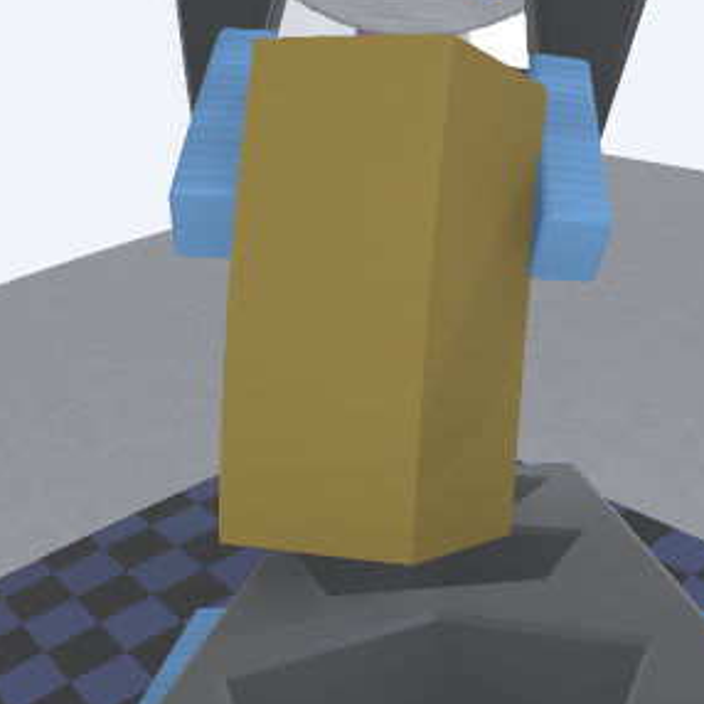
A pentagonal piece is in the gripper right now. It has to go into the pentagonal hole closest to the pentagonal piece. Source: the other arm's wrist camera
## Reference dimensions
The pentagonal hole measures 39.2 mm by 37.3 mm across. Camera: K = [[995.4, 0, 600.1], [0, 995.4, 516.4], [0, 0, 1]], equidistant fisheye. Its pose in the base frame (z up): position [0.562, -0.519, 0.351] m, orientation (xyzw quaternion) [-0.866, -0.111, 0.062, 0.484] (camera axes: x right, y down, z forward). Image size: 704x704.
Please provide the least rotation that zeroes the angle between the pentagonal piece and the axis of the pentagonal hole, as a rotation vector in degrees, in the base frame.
[3, -6, 3]
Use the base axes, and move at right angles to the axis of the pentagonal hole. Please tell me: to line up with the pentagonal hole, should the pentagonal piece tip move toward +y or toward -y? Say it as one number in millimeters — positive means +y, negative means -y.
4
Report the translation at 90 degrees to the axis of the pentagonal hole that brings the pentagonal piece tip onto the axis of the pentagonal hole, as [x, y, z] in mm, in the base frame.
[9.3, 4.4, -0.2]
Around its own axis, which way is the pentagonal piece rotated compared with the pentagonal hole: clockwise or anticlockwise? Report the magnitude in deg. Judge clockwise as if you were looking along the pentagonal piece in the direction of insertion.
Clockwise, 13°
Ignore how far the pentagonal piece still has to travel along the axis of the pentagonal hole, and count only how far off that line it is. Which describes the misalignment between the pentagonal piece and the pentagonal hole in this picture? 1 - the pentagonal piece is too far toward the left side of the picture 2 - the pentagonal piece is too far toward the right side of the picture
1
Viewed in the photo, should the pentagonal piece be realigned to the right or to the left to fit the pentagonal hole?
Right
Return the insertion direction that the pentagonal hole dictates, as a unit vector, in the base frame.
[0.13, -0.32, -0.94]
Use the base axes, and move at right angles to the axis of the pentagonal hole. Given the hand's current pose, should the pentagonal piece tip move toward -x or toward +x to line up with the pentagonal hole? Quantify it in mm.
+x, 9 mm
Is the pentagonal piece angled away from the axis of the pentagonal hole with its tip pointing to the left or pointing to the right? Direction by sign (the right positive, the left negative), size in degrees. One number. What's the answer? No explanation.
-8
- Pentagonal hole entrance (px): (437, 552)
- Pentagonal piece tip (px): (356, 527)
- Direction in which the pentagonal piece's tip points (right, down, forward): [-0.09, 0.98, 0.18]
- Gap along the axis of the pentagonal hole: 4 mm
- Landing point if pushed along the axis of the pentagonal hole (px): (359, 559)
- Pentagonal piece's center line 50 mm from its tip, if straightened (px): (331, 140)
